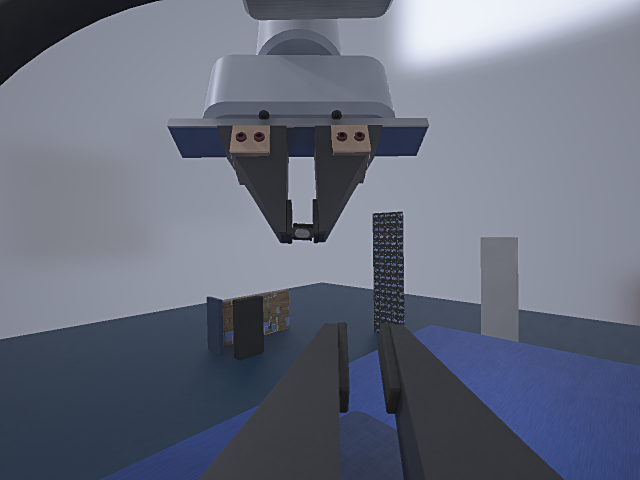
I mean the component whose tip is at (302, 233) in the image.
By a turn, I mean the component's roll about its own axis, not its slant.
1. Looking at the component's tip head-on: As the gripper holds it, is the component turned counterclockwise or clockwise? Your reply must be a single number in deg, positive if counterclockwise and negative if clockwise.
-4.6
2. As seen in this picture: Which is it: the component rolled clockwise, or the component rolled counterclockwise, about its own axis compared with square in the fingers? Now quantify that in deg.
4.6° clockwise
